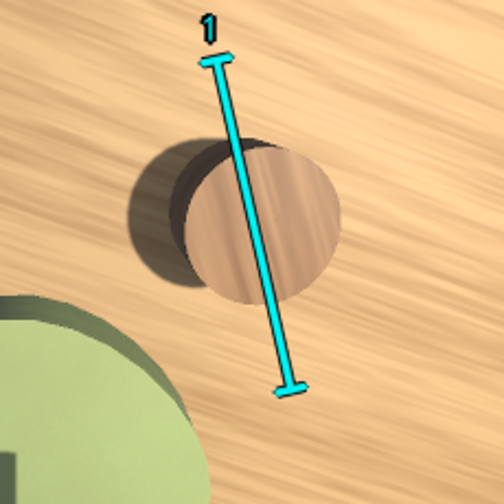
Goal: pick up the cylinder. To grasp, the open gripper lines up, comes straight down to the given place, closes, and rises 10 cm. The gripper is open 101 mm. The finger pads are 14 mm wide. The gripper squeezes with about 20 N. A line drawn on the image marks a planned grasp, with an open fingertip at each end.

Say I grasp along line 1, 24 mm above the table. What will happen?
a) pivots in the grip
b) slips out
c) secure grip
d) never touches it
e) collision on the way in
c
